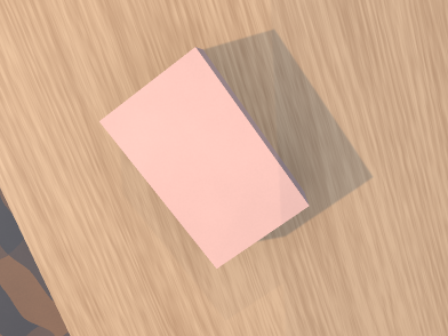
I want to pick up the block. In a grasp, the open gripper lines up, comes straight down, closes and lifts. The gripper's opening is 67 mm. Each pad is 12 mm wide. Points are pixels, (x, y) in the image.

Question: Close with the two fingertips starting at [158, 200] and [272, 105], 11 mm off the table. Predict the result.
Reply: It's held firmly, and lifts cleanly.
